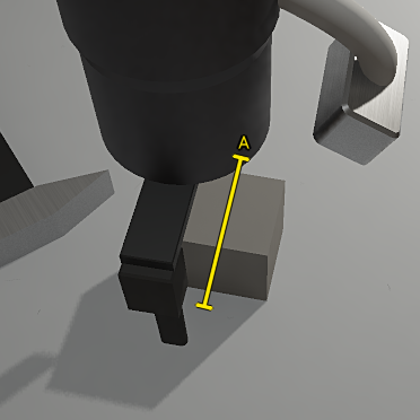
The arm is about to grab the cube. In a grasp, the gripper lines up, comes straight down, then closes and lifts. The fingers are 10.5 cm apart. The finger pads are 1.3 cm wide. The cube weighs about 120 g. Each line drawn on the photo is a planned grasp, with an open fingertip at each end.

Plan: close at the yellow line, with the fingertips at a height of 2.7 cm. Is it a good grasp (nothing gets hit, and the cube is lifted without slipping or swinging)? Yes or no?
Yes
